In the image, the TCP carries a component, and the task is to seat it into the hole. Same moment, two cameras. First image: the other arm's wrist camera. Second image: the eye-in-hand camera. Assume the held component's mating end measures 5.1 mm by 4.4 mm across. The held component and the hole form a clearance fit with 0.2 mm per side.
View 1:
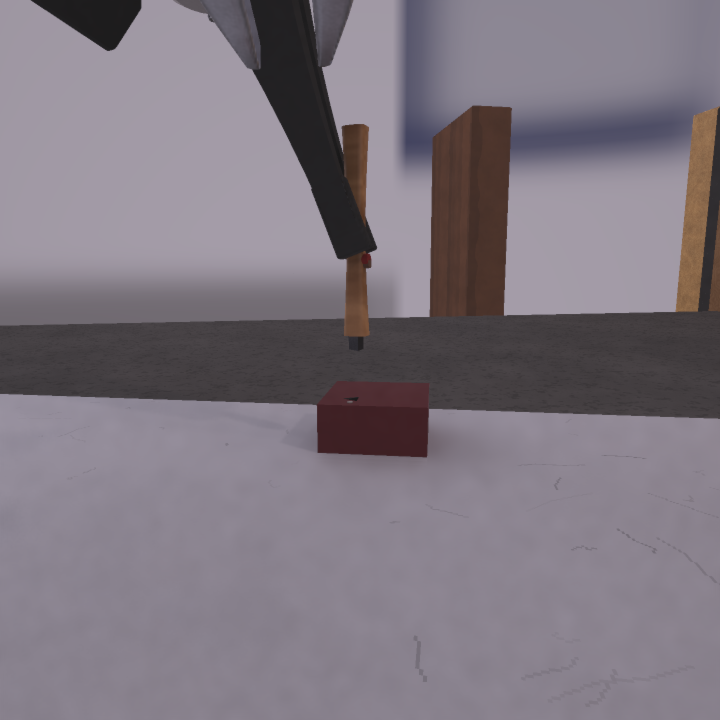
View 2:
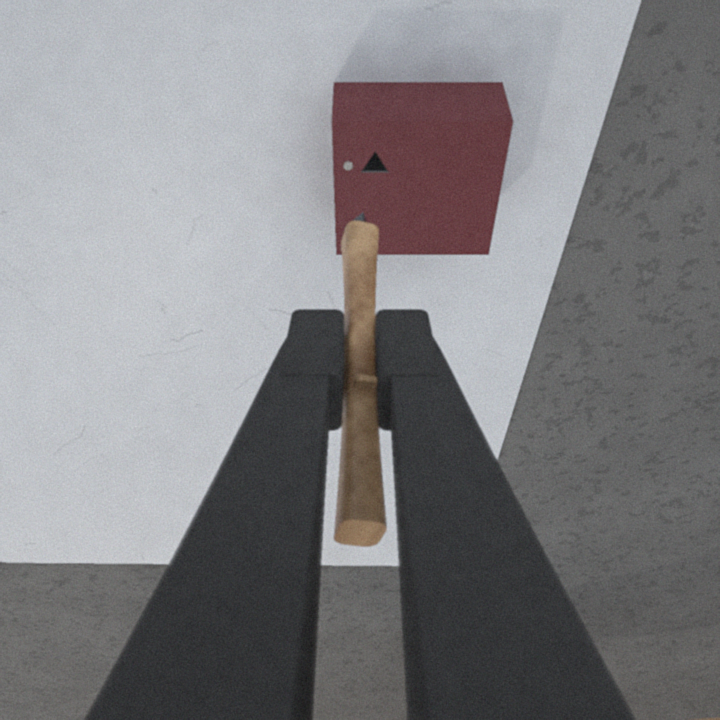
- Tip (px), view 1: [356, 349]
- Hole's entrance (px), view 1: [352, 398]
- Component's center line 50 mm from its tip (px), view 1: [355, 197]
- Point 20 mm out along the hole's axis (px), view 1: [352, 342]
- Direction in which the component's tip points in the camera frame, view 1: [0.01, 0.99, 0.17]
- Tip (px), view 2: [359, 222]
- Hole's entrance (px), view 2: [374, 165]
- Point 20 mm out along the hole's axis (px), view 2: [376, 220]
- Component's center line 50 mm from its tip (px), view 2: [359, 412]
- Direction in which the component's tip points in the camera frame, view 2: [0.00, -0.76, 0.65]
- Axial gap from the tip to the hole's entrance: 18.0 mm
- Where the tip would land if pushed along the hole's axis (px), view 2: [359, 173]
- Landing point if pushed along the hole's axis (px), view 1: [357, 401]
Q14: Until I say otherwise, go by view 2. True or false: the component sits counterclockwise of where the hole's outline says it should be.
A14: False.
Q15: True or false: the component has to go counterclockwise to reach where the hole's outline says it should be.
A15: True.
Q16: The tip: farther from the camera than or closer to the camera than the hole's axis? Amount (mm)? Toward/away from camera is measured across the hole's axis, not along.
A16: Farther, 2.0 mm
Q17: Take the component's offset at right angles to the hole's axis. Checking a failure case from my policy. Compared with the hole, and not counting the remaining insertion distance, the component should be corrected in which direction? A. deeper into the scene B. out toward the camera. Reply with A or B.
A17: B
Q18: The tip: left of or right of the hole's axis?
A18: Left
